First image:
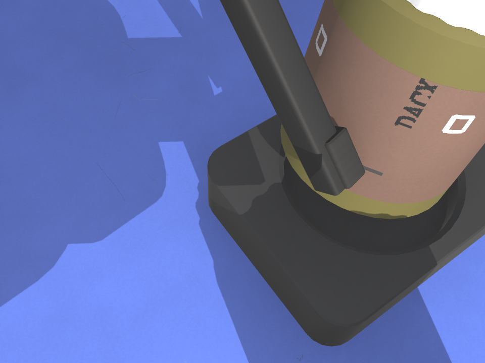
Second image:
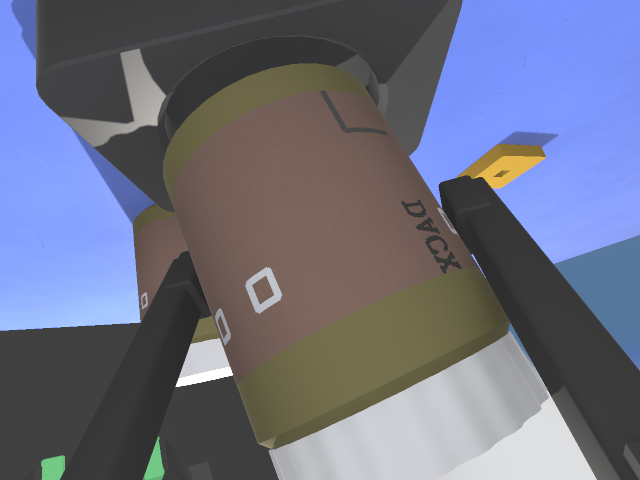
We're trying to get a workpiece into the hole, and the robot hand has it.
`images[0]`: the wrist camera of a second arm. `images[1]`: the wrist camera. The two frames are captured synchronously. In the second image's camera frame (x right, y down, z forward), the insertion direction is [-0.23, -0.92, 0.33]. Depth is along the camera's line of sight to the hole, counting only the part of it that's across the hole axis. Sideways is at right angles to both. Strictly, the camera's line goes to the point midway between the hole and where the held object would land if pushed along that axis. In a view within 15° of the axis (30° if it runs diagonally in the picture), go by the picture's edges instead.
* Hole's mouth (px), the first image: [372, 168]
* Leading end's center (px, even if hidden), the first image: [363, 150]
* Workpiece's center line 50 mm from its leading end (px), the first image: [431, 25]
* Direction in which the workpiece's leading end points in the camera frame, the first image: [-0.19, 0.61, 0.77]
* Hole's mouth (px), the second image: [278, 129]
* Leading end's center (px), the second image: [271, 148]
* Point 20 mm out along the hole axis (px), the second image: [292, 190]
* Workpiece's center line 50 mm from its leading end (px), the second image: [353, 317]
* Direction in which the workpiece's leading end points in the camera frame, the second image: [-0.42, -0.84, 0.34]
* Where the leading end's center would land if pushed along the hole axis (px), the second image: [265, 122]
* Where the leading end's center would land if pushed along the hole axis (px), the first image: [357, 163]
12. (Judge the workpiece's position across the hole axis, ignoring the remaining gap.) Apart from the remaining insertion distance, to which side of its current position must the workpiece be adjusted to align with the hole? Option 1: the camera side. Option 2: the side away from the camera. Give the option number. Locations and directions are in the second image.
2
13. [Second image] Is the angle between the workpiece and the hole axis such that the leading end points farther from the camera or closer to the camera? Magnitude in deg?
Farther, 2 degrees
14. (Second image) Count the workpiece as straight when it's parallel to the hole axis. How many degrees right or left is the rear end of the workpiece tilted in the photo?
12° right.
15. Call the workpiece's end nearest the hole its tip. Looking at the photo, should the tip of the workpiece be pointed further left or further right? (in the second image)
It should be pointed further right.
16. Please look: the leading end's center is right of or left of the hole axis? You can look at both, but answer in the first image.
Left
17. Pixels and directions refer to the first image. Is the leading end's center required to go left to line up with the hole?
No
